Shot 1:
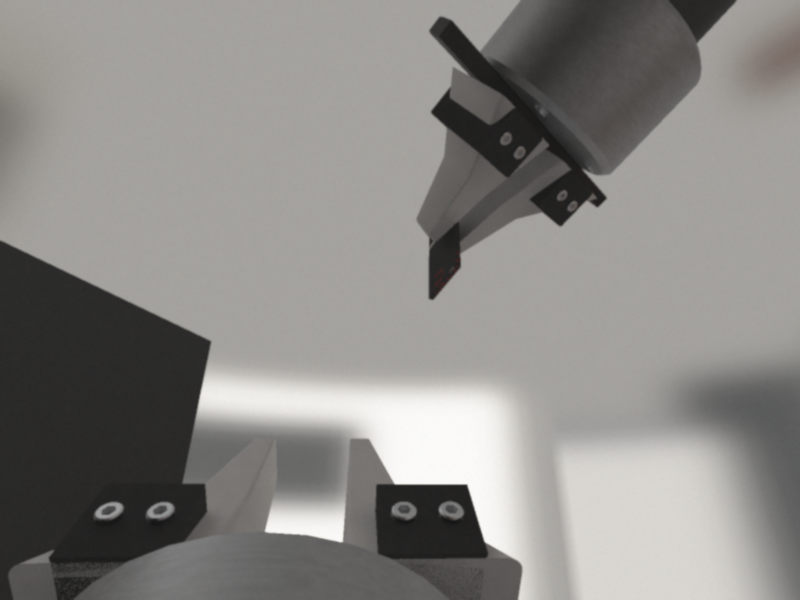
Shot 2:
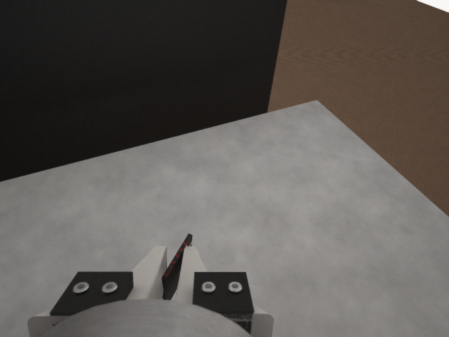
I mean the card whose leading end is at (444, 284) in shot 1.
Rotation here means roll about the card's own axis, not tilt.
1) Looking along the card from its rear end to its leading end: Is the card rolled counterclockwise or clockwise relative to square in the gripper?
clockwise

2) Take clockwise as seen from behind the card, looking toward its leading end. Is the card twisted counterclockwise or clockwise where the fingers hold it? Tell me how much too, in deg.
clockwise, 25°
